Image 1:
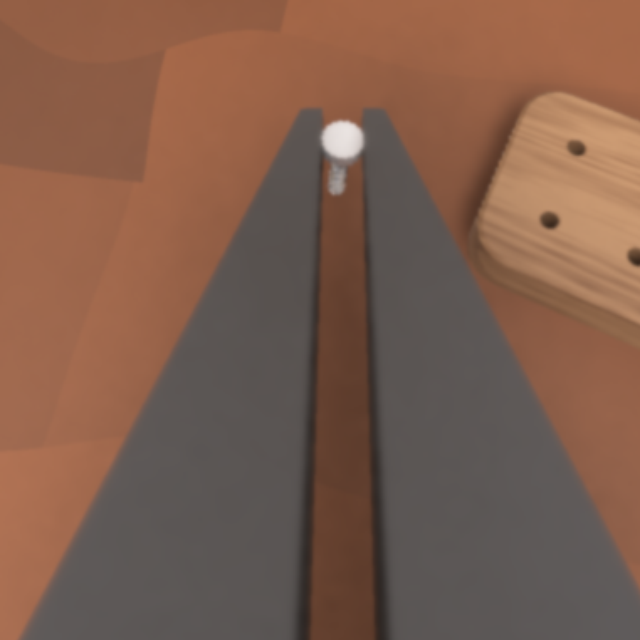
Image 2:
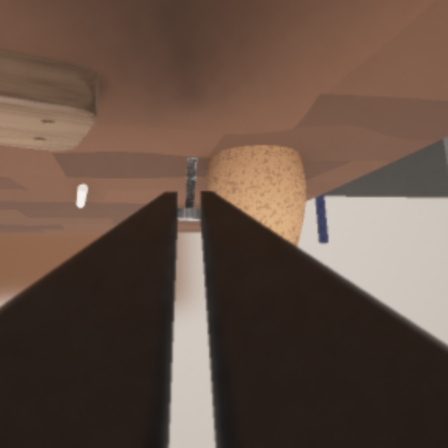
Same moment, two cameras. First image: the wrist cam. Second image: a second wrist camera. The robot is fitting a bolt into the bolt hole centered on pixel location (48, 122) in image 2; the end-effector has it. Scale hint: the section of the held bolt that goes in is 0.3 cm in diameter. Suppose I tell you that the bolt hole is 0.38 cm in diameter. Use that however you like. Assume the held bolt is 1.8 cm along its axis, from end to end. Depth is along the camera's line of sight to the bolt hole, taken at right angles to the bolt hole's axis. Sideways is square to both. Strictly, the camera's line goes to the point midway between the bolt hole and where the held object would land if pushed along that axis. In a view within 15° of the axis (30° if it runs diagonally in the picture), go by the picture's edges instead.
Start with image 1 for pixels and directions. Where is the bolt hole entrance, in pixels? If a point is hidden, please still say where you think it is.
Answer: [549, 219]

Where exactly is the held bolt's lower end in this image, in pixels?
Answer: [336, 187]

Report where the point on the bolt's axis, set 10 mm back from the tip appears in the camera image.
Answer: [339, 162]

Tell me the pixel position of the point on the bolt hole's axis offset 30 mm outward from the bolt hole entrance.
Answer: [596, 156]

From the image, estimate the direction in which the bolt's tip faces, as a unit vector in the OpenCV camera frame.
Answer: [-0.07, 0.49, 0.87]

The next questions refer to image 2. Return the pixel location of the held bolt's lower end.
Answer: [192, 158]

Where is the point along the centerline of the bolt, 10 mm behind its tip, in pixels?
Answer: [190, 191]

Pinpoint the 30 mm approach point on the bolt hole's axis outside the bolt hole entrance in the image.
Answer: [41, 223]

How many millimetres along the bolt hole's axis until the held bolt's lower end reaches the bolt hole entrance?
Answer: 11.1 mm

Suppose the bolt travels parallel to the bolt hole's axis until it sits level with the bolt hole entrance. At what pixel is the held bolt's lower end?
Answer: [191, 123]

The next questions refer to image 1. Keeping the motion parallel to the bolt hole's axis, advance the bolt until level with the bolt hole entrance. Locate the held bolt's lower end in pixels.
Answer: [336, 208]

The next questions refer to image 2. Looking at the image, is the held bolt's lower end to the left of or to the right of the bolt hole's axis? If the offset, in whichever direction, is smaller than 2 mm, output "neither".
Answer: right

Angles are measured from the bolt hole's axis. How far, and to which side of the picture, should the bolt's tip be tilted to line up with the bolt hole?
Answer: 3° to the left

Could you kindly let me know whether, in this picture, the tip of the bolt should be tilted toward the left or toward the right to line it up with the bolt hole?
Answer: The tip should be tilted toward the left.

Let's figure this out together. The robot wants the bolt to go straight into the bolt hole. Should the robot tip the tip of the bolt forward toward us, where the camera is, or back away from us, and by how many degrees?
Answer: Back away from us, 4 degrees.

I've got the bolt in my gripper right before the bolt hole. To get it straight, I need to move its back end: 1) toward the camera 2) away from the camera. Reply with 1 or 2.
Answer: 1

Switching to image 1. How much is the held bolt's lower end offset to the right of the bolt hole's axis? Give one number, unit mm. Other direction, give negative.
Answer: -40.7
